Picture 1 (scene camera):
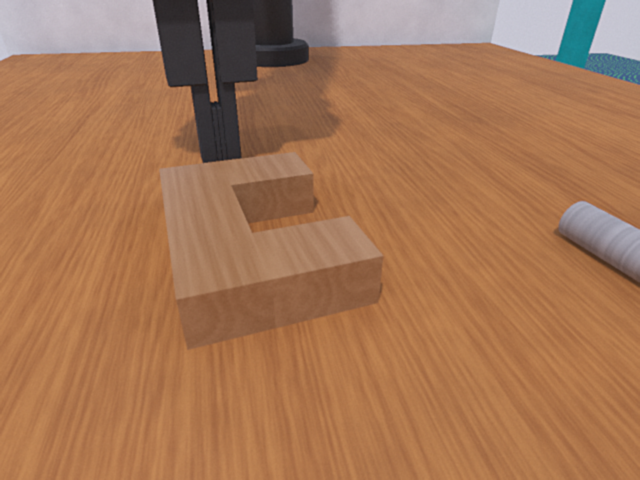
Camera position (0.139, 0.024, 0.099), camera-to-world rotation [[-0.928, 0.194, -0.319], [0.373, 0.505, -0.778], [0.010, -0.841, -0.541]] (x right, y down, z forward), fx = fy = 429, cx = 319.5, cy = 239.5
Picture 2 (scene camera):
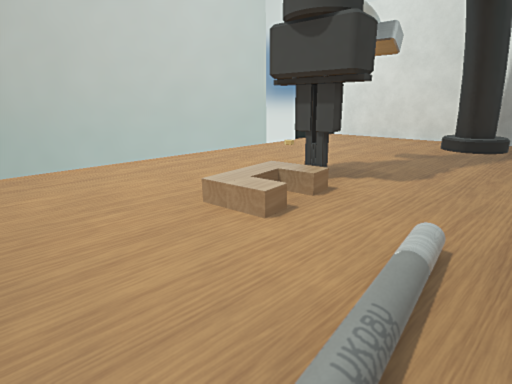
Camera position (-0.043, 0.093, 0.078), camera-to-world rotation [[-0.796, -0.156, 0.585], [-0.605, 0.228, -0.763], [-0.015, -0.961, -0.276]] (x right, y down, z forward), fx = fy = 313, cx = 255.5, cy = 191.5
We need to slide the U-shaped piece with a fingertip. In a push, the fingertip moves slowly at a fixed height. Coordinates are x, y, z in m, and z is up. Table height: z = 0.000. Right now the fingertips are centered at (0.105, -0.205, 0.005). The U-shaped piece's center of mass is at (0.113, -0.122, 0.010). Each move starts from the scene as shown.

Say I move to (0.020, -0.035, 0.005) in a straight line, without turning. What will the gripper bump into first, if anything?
The U-shaped piece

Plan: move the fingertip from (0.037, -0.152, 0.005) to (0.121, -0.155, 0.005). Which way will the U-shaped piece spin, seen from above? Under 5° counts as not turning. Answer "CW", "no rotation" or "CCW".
CCW

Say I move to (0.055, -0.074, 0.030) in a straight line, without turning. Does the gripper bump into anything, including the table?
Yes

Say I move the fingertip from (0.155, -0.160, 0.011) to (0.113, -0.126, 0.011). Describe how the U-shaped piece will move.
It slides, and turns clockwise by about 10° (seen from above).

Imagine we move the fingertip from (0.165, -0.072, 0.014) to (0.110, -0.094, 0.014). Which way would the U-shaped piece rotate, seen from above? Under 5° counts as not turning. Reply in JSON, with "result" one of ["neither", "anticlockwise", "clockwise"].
{"result": "anticlockwise"}

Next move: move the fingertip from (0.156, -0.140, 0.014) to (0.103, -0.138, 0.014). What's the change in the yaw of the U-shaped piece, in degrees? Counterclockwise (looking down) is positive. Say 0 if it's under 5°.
-31

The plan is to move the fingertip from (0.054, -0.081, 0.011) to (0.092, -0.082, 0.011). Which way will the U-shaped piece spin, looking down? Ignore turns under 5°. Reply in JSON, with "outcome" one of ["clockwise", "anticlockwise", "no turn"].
{"outcome": "clockwise"}

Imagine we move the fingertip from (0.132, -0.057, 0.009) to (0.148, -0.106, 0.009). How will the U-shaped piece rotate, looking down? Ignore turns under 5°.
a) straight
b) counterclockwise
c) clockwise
c
